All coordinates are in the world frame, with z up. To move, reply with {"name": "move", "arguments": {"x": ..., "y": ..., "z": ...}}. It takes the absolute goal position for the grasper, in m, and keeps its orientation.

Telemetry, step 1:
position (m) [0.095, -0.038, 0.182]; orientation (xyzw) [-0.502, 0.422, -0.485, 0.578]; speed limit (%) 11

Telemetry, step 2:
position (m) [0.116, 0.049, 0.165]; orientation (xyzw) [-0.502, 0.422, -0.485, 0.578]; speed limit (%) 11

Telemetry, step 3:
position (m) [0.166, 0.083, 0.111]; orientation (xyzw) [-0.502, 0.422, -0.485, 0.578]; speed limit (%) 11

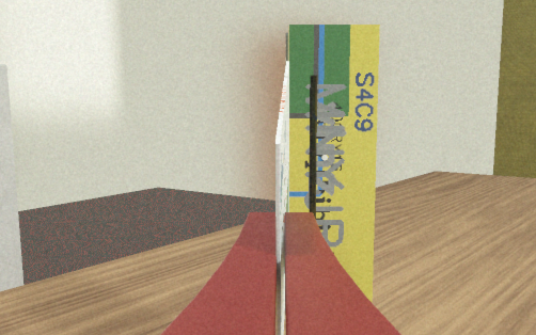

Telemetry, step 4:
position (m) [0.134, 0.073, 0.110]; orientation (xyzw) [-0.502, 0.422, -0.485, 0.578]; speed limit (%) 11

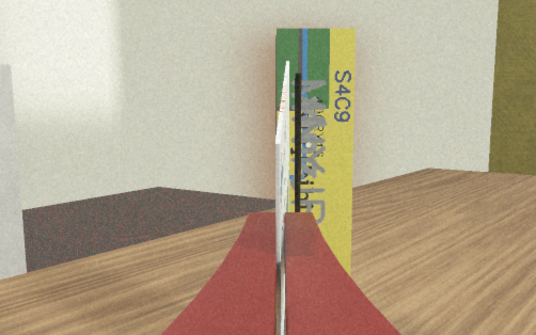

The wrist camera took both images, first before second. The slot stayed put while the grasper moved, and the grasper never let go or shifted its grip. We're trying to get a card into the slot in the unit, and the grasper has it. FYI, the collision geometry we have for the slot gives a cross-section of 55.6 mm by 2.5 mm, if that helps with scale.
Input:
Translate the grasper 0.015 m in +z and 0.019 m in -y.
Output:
{"name": "move", "arguments": {"x": 0.134, "y": 0.054, "z": 0.125}}
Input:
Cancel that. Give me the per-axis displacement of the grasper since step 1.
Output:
[0.039, 0.111, -0.072]
